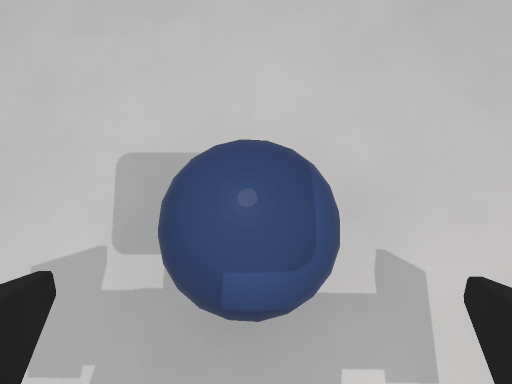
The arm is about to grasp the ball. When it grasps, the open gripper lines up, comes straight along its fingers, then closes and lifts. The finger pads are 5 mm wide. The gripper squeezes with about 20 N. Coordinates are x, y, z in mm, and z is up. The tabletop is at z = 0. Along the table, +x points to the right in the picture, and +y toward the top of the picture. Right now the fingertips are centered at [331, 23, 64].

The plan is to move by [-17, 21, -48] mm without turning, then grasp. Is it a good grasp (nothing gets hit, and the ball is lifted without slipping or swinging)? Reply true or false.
true

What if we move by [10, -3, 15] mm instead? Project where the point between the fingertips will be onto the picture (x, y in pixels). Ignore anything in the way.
[315, 289]

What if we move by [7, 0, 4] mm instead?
[292, 281]

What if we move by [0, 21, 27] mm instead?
[259, 138]

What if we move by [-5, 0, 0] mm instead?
[237, 284]
